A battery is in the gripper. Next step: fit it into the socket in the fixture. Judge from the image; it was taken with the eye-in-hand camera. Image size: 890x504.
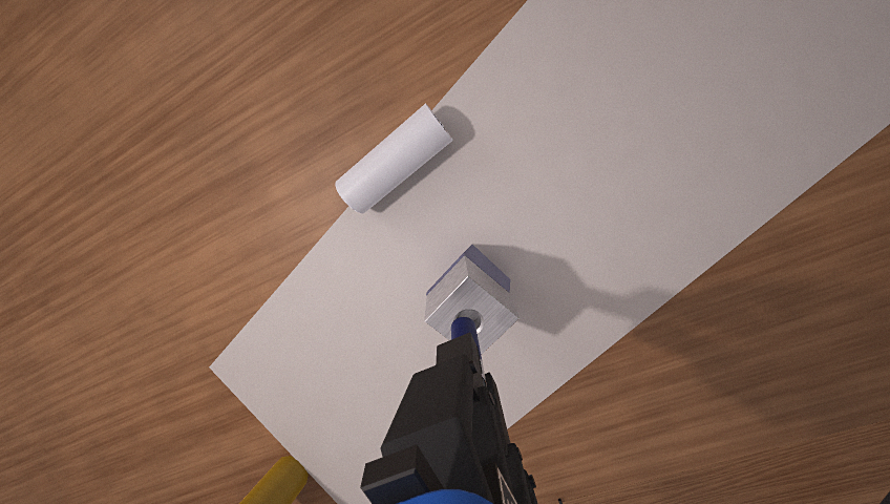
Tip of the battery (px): (463, 327)
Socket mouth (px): (468, 322)
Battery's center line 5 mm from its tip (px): (463, 332)
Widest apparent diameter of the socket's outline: 25 px
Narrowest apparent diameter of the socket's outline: 22 px
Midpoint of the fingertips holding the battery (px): (467, 366)
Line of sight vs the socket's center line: 29°
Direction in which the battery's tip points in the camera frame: [-0.01, -0.32, 0.95]
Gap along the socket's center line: 25.5 mm
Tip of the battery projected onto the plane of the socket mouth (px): (461, 307)
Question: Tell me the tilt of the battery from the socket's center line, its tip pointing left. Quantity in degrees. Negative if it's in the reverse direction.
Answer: 0
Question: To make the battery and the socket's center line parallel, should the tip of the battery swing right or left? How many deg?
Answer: 0°
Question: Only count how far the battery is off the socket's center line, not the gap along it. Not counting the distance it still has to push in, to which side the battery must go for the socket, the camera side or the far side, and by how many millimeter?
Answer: To the far side, 11.7 mm.
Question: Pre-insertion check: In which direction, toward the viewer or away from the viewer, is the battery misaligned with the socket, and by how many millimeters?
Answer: Toward the viewer, 11.7 mm
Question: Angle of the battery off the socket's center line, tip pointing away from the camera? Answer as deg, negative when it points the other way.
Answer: 0
